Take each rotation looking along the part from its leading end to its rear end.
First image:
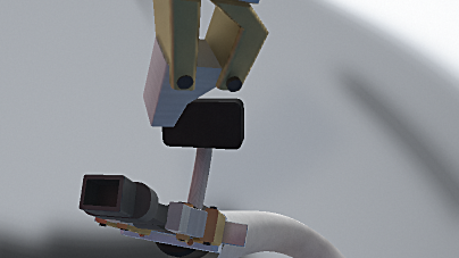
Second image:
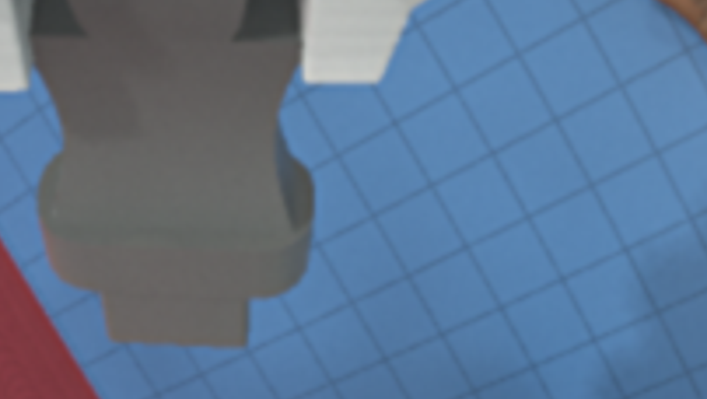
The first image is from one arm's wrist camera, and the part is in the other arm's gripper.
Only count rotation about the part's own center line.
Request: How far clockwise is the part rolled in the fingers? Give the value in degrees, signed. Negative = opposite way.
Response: -5
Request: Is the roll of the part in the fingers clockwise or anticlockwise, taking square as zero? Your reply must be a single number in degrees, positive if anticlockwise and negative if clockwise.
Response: +5
